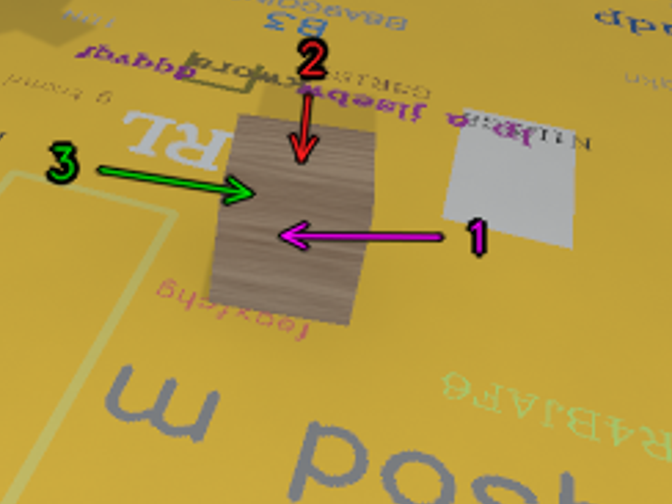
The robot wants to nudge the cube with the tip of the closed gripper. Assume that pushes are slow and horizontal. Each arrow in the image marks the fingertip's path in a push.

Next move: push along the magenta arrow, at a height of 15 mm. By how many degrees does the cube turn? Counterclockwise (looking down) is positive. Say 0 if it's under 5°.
-28
